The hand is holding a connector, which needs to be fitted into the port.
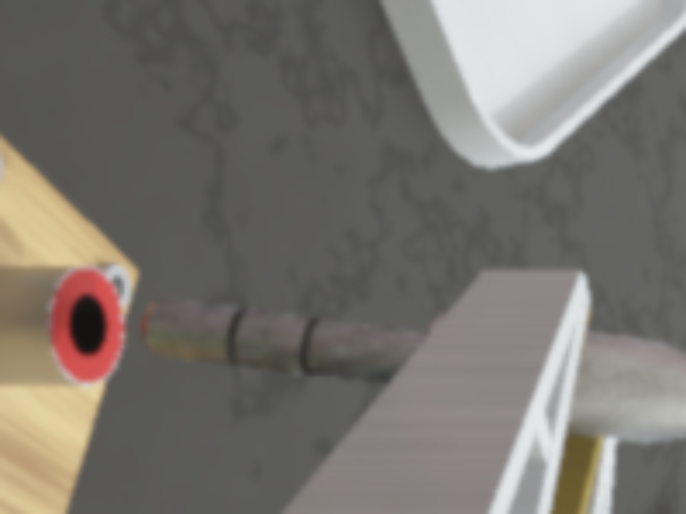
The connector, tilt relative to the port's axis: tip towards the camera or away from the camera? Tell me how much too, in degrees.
7° towards
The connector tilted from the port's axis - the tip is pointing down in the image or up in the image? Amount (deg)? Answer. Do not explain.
8° up
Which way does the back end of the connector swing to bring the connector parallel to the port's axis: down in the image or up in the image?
Up
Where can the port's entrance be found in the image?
(88, 325)
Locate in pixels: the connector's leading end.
(151, 325)
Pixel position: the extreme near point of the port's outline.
(67, 325)
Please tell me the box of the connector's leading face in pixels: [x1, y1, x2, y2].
[141, 304, 160, 345]
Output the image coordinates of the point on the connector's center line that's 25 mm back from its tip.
(389, 357)
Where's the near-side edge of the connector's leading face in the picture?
(141, 325)
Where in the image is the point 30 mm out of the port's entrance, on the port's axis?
(366, 325)
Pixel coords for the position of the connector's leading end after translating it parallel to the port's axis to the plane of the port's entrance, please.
(87, 325)
